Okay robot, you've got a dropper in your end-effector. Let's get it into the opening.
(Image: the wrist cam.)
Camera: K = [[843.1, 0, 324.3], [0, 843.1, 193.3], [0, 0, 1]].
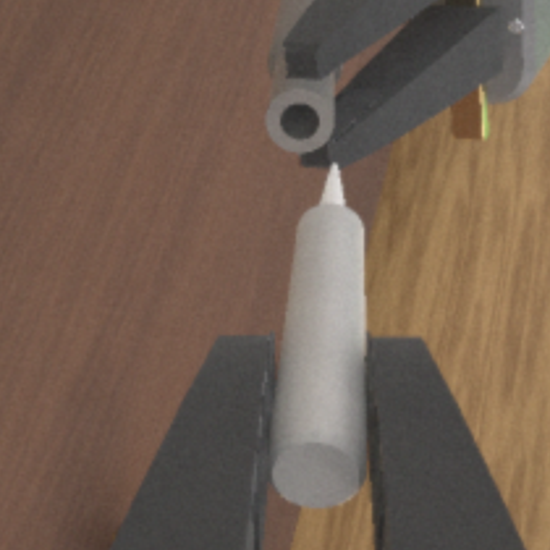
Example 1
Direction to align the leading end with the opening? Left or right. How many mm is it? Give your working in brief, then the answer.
Leading end at [334, 166], opening at [299, 121]
Gap along the axis ≈ 0.2 mm
Pushed straight in, it lands at [334, 166]
Its miss has a component of 36.3 px right
Scale that way ≈ 4.37 px/mm
Offset = 36.3 / 4.37 = 8.3 mm
Answer: 8.3 mm left
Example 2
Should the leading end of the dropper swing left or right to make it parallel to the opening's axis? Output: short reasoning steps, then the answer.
Leading end at [334, 166]
50 mm back along its center line: [327, 281]
If it were straight, that would be at [335, 285]
The difference has a component of 7.9 px left
At about 5.6 px/mm, that's 7.9 / 5.6 = 1.4 mm
Its tail end leans asin(1.4 / 50) = 2° that way, so its leading end points right
Answer: left
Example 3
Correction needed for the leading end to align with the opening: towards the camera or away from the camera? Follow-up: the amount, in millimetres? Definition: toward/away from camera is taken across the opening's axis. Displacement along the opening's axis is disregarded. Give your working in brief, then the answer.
Leading end at [334, 166], opening at [299, 121]
Gap along the axis ≈ 0.2 mm
Pushed straight in, it lands at [334, 166]
Its miss has a component of 43.2 px away from the camera
Scale that way ≈ 4.01 px/mm
Offset = 43.2 / 4.01 = 10.8 mm
Answer: 10.8 mm towards
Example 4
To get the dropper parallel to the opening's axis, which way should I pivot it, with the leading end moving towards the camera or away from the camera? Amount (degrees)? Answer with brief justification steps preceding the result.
If it were straight, the dropper would be seen about 25° from end-on
It's seen about 24° from end-on
Its tail end leans 25 - 24 = 1° towards the camera, so its leading end points away from the camera
Answer: 1 degree towards
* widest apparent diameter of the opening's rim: 40 px
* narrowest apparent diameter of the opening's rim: 36 px
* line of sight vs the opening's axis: 22 degrees
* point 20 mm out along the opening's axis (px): [296, 158]
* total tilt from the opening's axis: 2 degrees
